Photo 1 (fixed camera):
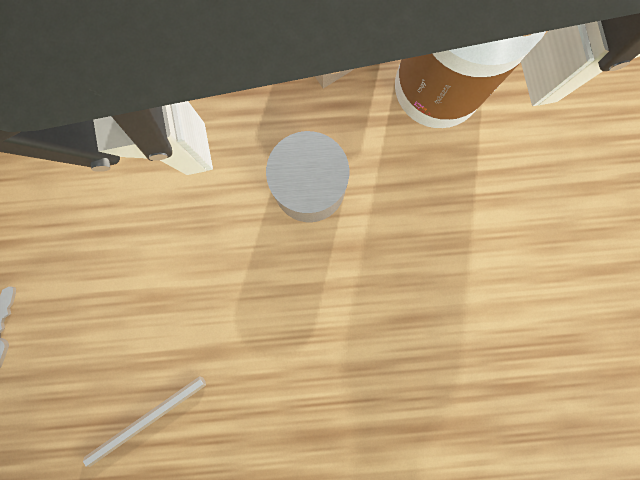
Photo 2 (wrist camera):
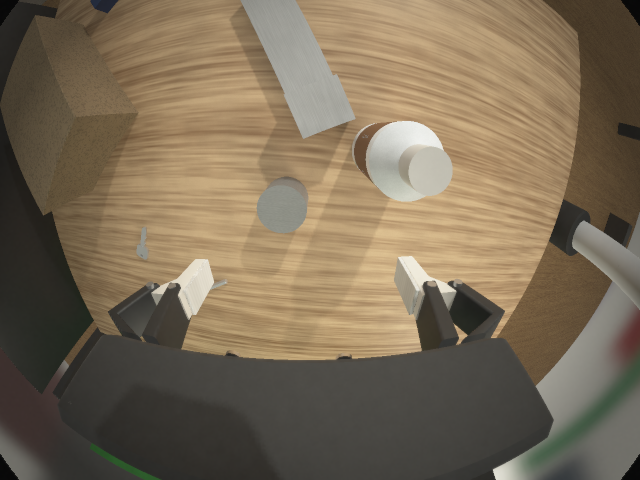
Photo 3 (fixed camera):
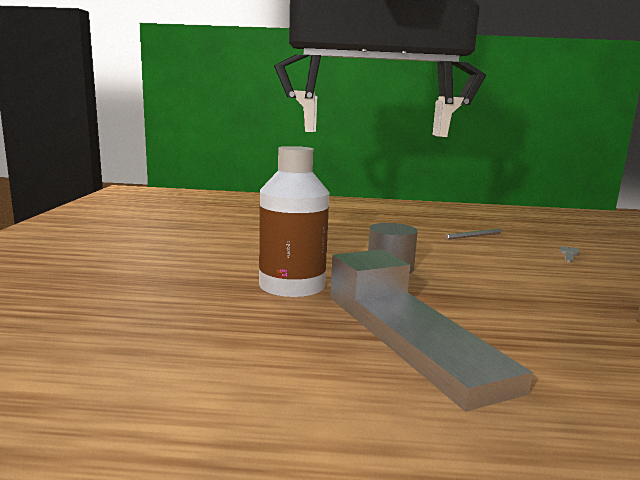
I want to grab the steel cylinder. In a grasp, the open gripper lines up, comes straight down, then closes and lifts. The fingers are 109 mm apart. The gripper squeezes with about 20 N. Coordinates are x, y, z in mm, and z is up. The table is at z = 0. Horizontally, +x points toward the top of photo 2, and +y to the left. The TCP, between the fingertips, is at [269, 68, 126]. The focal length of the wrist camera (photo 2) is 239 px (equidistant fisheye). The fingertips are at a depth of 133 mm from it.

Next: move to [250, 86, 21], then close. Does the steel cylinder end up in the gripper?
No.

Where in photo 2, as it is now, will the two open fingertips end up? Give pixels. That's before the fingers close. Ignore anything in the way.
[237, 229] and [344, 227]

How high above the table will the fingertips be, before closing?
21 mm

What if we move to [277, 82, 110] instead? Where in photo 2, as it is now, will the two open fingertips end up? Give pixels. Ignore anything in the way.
[198, 246] and [367, 243]

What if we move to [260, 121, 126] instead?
[149, 278] and [303, 282]

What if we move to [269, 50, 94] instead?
[250, 246] and [405, 243]

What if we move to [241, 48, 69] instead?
[264, 261] and [393, 258]

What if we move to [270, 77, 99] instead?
[213, 248] and [371, 246]

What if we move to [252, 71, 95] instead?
[226, 266] and [375, 265]

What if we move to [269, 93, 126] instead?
[177, 269] and [353, 269]

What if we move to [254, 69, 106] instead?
[224, 273] and [382, 272]
